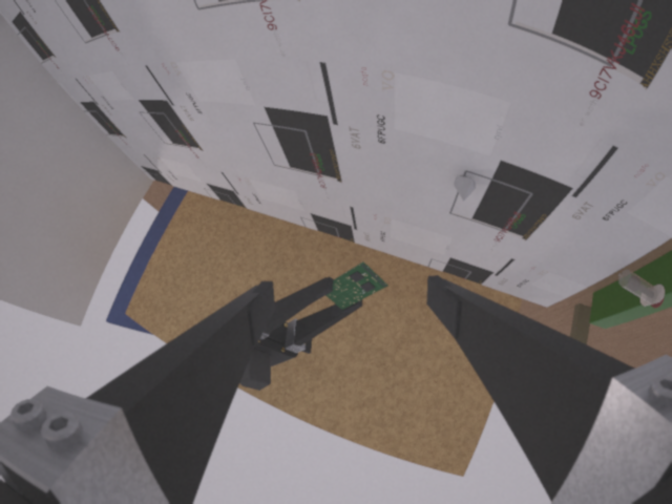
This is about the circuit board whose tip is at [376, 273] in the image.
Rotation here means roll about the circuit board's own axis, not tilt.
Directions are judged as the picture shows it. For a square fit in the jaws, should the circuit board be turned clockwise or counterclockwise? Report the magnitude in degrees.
Counterclockwise, 16°
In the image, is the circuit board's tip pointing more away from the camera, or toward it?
Toward
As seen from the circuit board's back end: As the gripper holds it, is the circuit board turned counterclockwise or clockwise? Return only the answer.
Counterclockwise
